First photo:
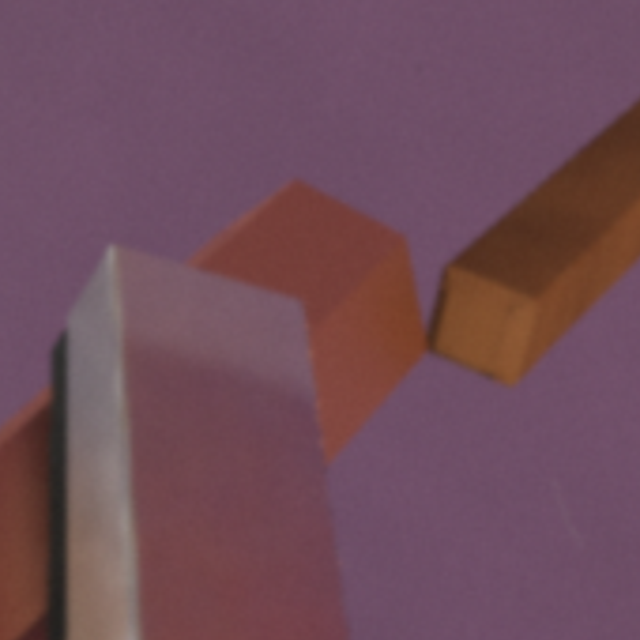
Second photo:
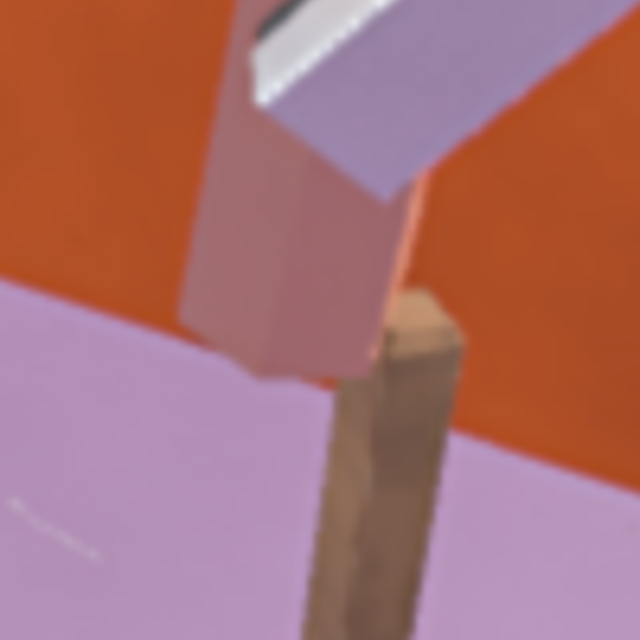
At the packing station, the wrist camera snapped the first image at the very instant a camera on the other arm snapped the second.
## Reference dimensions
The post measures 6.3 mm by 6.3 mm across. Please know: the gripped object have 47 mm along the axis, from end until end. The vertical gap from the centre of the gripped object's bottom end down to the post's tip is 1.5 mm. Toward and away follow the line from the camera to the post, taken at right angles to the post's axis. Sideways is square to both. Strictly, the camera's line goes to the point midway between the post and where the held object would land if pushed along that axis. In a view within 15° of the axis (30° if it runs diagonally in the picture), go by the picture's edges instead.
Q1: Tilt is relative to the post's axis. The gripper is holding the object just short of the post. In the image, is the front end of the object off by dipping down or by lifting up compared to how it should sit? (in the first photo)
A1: up
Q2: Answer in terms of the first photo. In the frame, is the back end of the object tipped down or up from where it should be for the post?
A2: down
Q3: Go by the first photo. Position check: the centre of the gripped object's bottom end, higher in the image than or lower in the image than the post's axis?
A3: Higher
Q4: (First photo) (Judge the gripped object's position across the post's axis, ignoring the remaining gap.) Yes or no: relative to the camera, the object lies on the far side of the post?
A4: Yes
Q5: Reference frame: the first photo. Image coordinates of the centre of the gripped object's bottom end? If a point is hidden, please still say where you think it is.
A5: (322, 289)
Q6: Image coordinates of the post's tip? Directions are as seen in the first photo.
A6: (472, 333)
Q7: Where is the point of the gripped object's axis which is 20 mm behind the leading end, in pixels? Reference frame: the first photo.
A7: (163, 450)
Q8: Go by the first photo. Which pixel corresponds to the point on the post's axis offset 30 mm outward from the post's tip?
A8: (222, 565)
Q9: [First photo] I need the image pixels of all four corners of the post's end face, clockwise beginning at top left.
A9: (442, 280), (521, 313), (500, 385), (424, 352)
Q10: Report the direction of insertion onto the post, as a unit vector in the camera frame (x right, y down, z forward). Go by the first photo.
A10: [0.54, -0.42, 0.73]
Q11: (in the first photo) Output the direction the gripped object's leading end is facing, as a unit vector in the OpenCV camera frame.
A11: [0.51, -0.49, 0.71]
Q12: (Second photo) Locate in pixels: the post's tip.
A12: (407, 311)
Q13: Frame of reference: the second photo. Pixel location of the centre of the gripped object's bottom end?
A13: (286, 319)
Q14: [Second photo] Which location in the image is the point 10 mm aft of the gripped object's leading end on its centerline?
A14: (312, 199)
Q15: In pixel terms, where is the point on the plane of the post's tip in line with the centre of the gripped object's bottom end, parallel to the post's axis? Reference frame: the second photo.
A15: (283, 337)
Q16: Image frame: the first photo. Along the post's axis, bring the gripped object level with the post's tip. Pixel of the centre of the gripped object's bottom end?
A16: (333, 280)
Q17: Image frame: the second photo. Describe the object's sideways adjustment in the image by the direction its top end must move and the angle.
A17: Left, 4°
